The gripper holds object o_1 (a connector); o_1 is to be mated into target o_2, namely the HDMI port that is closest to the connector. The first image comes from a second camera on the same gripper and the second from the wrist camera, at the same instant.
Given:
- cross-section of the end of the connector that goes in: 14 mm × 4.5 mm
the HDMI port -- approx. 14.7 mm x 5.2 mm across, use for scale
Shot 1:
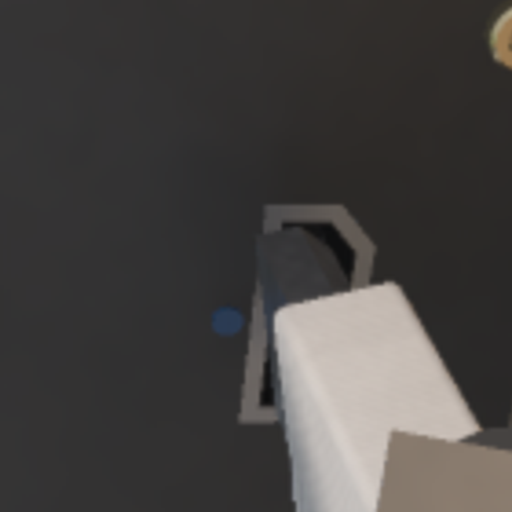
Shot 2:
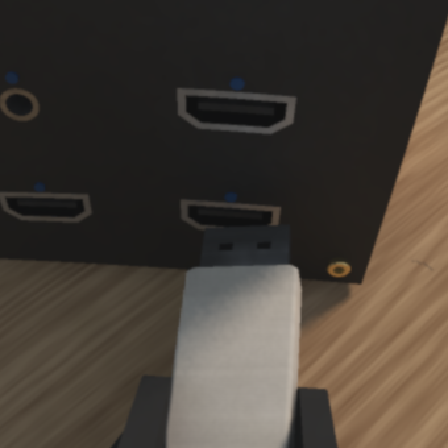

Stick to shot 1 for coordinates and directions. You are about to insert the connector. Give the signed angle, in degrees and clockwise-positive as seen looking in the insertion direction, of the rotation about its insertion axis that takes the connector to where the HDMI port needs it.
+12°

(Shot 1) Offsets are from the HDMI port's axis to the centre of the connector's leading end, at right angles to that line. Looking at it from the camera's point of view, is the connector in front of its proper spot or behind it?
front

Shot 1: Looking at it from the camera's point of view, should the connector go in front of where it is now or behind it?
behind

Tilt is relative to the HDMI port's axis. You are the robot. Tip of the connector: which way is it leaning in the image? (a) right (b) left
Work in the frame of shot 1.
b

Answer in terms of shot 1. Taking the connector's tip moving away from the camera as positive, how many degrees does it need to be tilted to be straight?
2°

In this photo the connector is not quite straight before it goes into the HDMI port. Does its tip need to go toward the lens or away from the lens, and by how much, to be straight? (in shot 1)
Away from the lens, 2°

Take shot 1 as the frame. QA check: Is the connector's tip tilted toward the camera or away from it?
The tip is tilted 2° toward the camera.
